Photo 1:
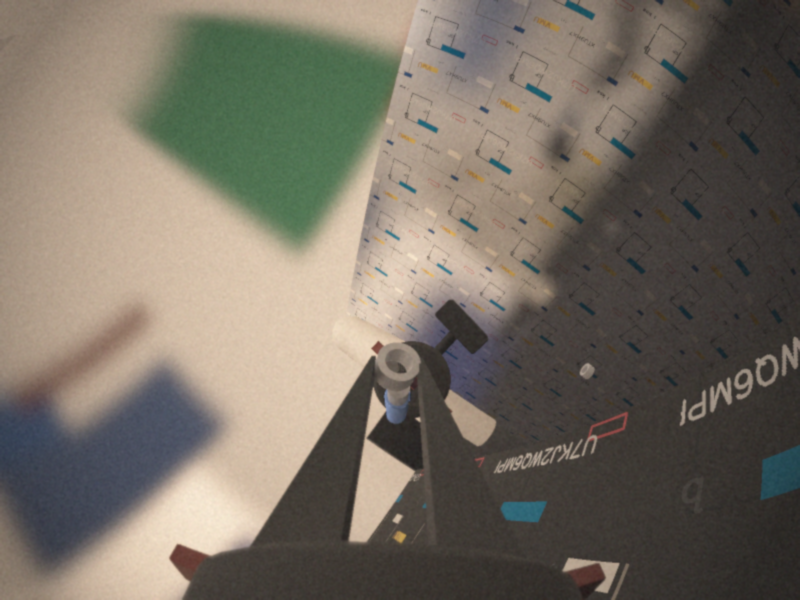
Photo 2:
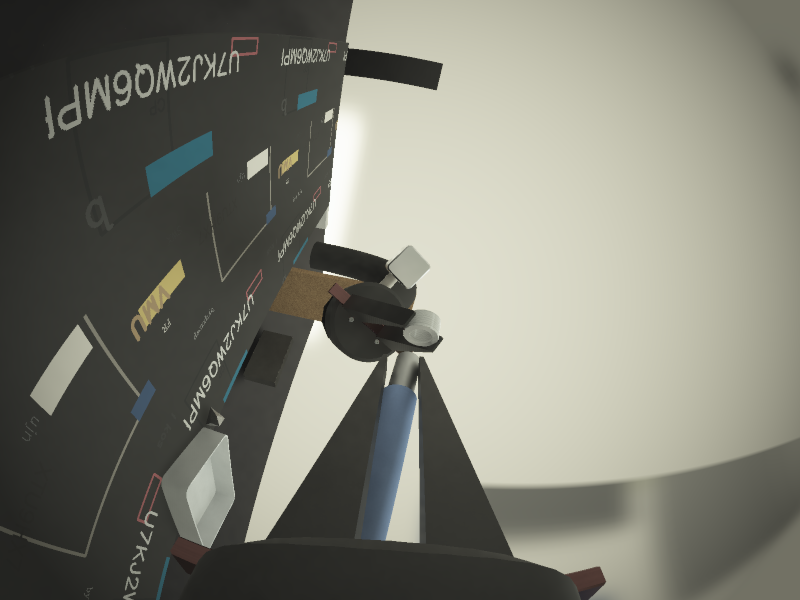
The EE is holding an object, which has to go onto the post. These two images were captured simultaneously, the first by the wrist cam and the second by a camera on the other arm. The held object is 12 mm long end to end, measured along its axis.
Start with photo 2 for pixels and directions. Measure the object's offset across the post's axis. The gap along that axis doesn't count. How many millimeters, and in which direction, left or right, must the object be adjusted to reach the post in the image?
3.7 mm, left
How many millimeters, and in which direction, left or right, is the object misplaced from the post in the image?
3.7 mm, right
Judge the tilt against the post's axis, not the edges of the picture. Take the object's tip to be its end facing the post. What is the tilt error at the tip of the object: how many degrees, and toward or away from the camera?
17° away from the camera
